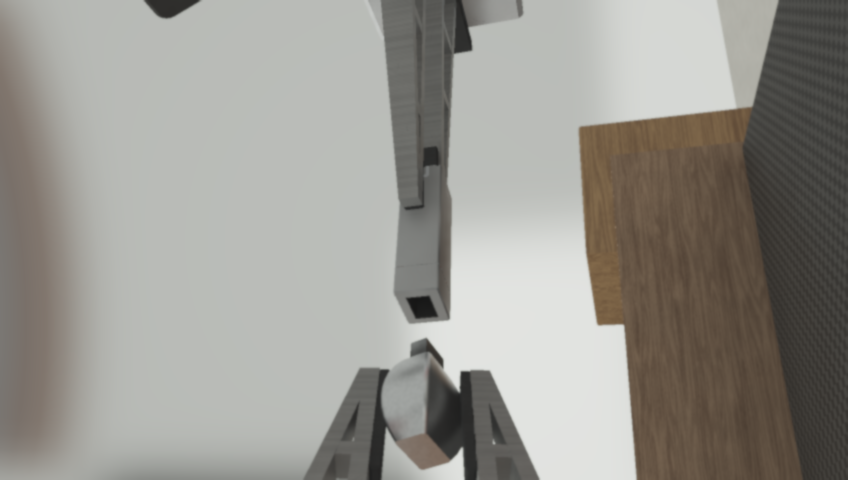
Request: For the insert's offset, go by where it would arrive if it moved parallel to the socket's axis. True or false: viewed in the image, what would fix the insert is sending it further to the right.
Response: False
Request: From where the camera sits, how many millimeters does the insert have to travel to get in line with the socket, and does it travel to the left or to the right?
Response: 2 mm, to the left
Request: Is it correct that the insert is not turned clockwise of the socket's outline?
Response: Yes
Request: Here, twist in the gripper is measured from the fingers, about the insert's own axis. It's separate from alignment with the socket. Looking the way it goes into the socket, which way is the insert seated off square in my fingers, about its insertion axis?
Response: Counterclockwise
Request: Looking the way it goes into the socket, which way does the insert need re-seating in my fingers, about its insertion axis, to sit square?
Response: Clockwise
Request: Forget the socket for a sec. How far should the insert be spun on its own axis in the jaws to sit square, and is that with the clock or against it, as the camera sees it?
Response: 30 degrees with the clock
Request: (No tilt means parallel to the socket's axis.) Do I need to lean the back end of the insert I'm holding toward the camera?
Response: No.
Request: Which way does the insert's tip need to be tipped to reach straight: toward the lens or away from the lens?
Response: Toward the lens, by 14°.
